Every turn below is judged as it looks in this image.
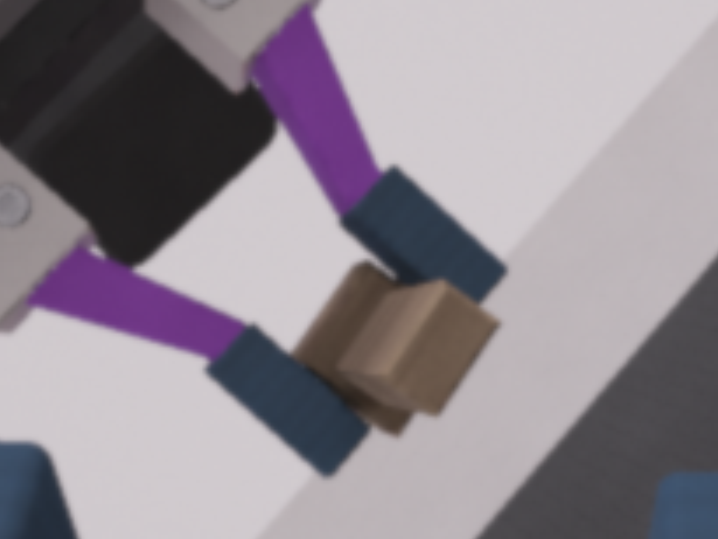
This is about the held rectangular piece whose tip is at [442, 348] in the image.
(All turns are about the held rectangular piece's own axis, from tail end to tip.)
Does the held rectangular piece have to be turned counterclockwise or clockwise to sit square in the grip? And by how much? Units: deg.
Clockwise, 6°
